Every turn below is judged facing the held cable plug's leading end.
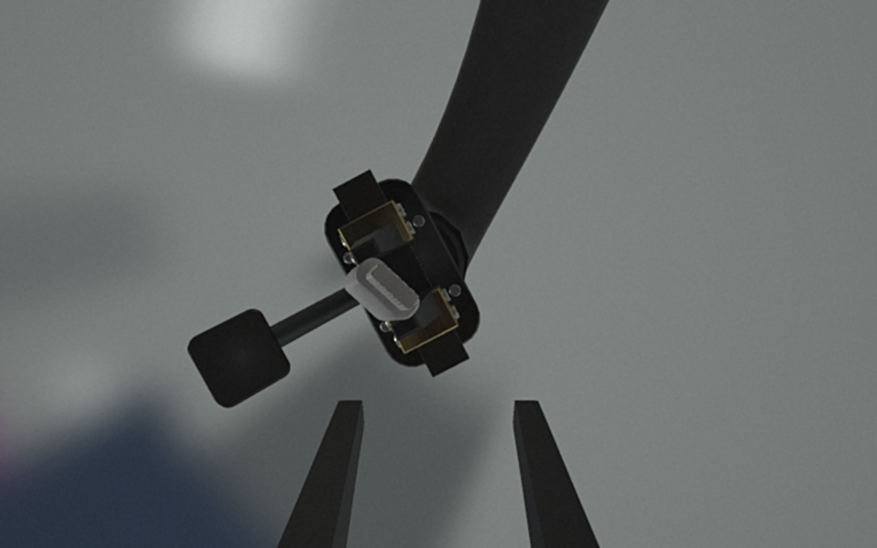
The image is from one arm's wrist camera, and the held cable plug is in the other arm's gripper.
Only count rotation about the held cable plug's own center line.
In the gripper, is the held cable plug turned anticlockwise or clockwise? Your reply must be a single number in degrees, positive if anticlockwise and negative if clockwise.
+20
